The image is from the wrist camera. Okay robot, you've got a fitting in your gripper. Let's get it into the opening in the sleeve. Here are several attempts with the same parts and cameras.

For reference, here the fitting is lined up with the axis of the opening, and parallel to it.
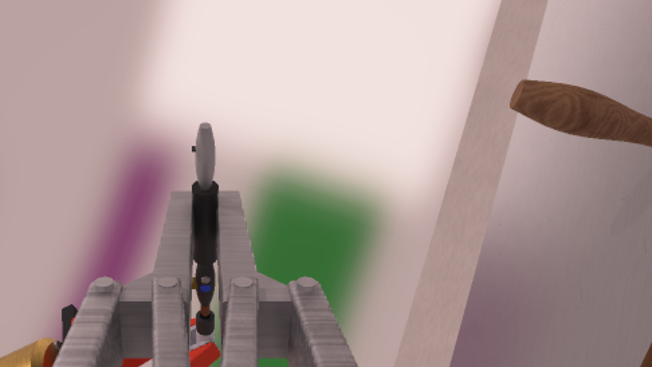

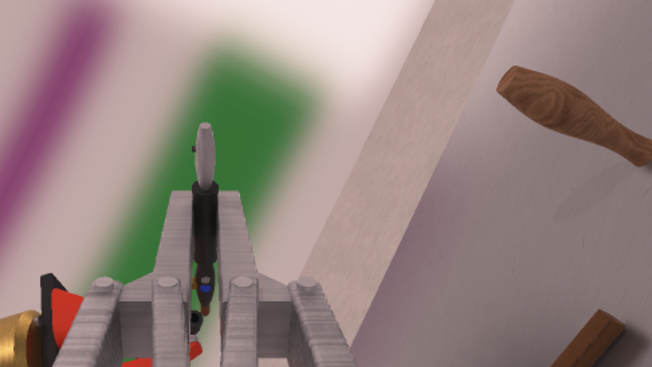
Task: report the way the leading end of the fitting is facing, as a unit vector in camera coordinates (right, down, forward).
[0.00, 0.75, 0.66]

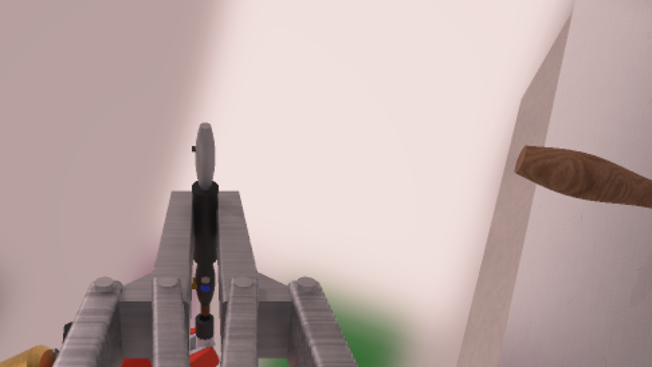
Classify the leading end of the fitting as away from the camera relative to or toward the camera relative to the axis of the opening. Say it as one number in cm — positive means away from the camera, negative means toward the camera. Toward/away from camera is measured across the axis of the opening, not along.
0.13
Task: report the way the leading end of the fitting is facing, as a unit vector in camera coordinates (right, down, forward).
[0.00, 0.75, 0.66]
